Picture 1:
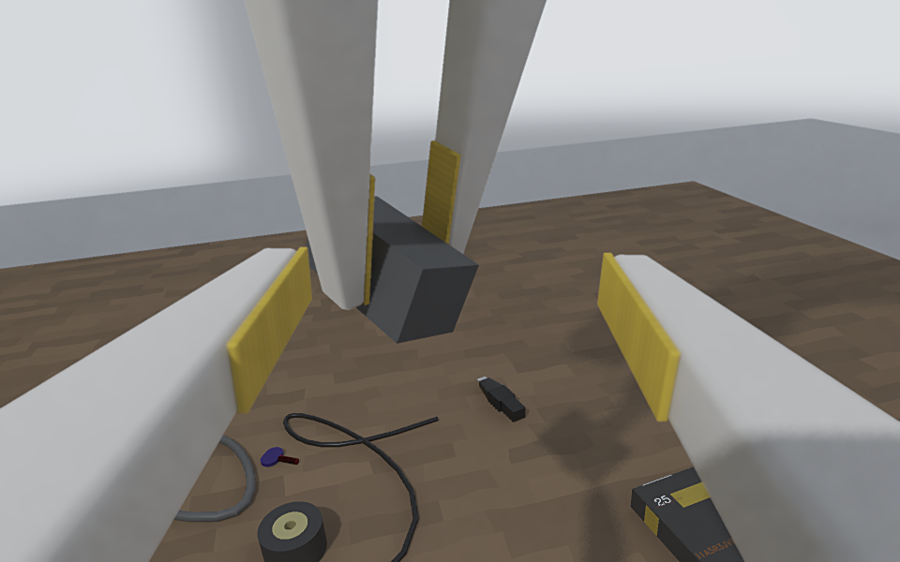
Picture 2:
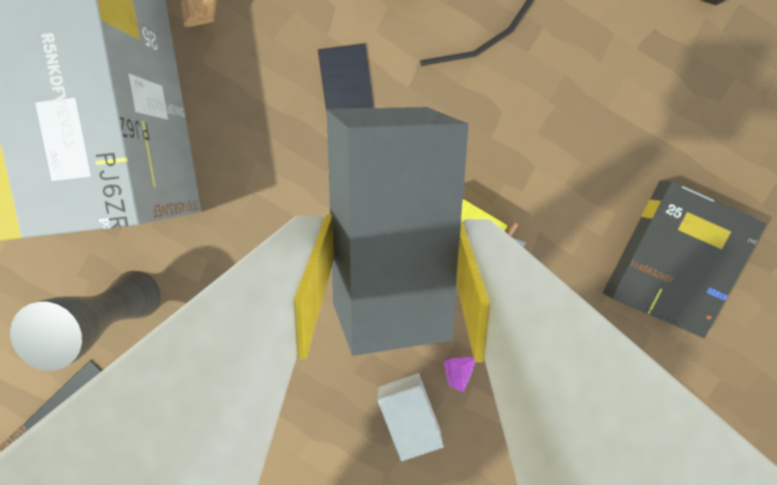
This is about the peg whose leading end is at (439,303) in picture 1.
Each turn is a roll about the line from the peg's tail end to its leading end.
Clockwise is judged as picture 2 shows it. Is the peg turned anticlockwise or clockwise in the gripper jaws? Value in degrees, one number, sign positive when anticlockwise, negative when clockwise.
17

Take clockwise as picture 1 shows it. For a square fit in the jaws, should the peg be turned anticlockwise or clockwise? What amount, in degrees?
anticlockwise, 17°
